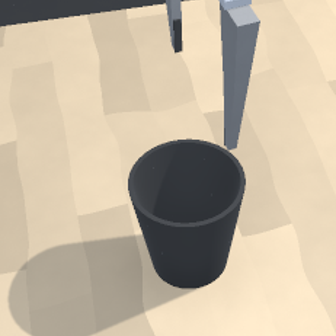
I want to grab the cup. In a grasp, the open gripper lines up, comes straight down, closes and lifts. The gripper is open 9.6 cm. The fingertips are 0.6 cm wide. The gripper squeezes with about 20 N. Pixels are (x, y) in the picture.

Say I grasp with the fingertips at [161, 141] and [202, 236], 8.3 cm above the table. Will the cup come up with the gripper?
Yes.
